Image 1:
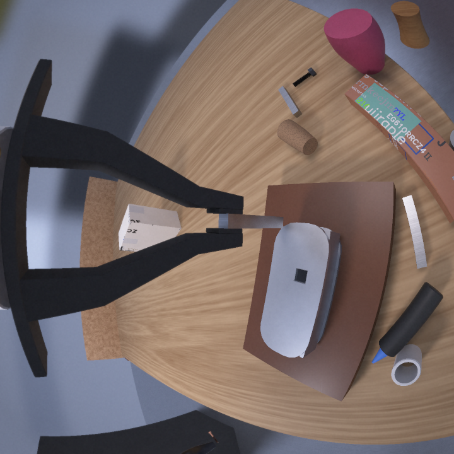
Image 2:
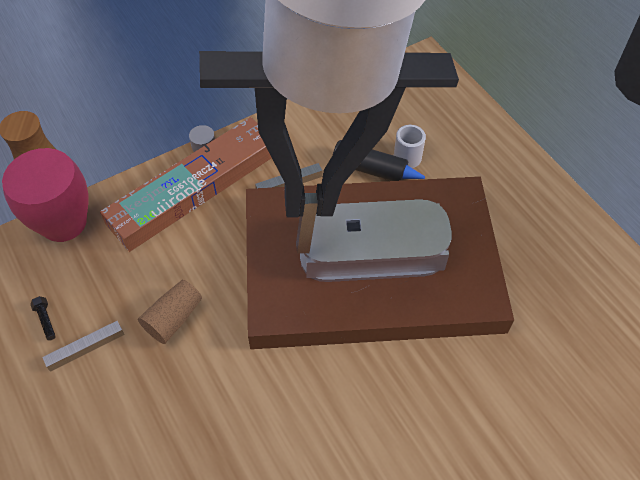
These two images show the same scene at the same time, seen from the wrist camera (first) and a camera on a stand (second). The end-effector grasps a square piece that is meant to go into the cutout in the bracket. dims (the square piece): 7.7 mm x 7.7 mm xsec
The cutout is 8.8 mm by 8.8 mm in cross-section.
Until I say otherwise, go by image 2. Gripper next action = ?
Tilt the square piece's back end 6.0 deg left and 2.6 deg closer to the camera, pivoting on its tip. Twist it 2.5 deg clockwise, as seen from its back end. Move the square piece 32.1 mm right and 22.6 mm farther from the camera. Then guide it straight in.
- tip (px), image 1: (278, 222)
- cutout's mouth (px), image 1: (300, 275)
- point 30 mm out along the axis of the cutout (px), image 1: (274, 279)
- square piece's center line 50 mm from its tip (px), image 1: (224, 221)
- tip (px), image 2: (302, 248)
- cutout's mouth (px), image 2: (353, 225)
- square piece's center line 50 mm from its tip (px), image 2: (310, 199)
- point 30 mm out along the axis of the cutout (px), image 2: (355, 198)
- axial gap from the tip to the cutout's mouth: 7.1 mm
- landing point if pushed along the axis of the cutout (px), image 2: (302, 254)
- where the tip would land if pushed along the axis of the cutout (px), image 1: (284, 223)
